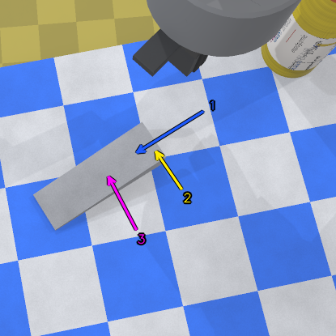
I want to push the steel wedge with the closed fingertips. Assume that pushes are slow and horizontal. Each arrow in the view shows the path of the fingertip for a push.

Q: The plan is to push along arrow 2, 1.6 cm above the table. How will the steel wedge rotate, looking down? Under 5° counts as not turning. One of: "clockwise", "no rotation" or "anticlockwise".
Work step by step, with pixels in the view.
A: The push goes from [181, 188] to [156, 152].
In the view, it goes mostly up.
The center of mass is at [112, 169].
The push's line passes right of the center of mass.
Pushing up, right of the center of mass, turns it counterclockwise.
Answer: anticlockwise
